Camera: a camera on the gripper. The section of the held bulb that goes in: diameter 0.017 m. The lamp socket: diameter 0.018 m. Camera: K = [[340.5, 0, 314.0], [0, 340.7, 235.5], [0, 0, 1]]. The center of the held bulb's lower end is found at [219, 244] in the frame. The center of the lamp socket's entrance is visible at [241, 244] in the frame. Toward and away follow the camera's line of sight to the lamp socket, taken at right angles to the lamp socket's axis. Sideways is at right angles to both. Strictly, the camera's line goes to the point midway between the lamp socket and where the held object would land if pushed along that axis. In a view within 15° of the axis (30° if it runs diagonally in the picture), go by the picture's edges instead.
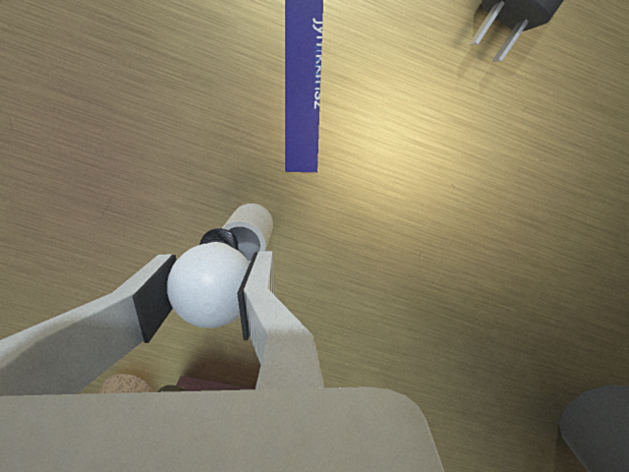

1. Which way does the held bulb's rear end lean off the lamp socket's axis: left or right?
right
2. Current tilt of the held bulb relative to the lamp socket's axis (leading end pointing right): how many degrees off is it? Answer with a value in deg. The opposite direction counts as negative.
-9.8
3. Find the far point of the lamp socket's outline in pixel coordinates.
[231, 259]
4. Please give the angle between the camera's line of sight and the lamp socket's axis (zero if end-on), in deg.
25.4 deg
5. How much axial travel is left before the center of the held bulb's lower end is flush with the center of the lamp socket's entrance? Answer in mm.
6.3 mm
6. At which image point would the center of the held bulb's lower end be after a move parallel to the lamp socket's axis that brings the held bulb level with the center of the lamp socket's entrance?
[223, 239]
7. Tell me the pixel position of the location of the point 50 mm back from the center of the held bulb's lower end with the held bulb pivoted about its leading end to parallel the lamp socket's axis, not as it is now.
[177, 306]
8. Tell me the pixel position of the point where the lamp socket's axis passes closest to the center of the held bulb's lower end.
[238, 249]
